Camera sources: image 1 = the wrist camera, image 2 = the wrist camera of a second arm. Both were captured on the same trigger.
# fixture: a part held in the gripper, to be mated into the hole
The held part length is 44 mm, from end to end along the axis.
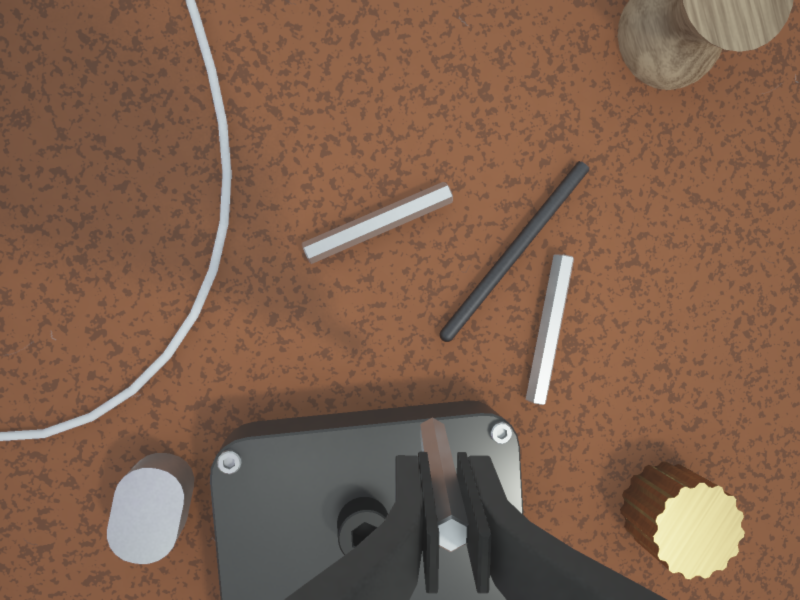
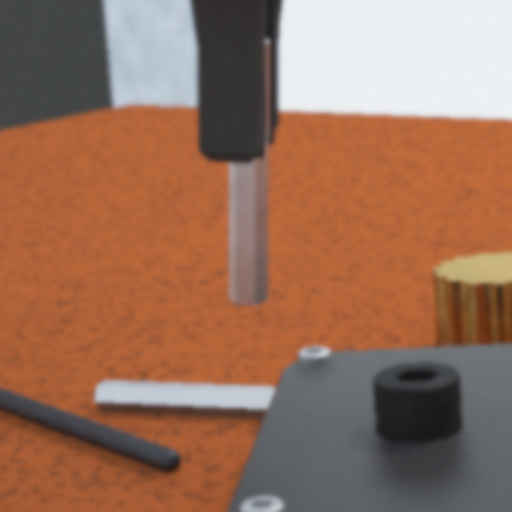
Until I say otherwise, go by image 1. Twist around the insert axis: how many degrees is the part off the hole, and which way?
4°, clockwise
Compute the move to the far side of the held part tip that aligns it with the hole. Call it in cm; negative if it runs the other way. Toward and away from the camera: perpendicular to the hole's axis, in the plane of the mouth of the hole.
2.3
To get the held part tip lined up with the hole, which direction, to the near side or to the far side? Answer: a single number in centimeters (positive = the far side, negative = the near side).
2.3
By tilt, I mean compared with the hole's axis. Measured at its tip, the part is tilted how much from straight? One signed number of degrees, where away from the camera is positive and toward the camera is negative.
-3°
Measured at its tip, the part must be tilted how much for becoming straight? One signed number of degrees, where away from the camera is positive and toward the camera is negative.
+3°
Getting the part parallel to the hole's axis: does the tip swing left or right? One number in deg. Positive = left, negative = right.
8
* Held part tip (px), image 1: (431, 430)
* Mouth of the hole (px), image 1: (365, 537)
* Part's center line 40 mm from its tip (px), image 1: (448, 520)
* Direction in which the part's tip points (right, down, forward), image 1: [-0.01, -0.15, 0.99]
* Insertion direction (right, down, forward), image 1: [-0.13, -0.05, 0.99]
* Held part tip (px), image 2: (248, 300)
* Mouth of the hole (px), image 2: (416, 374)
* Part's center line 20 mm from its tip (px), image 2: (248, 185)
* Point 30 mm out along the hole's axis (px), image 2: (406, 185)
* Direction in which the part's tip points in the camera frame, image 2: [-0.05, 0.95, 0.32]
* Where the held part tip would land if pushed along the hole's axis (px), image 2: (252, 350)
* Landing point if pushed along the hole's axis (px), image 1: (425, 420)
